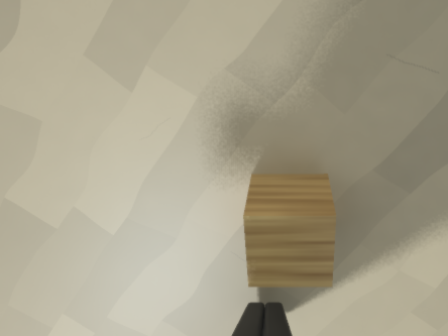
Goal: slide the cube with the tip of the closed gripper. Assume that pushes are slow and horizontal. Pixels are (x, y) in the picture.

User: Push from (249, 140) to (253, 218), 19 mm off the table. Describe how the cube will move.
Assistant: It slides, and turns counterclockwise by about 25° (seen from above).
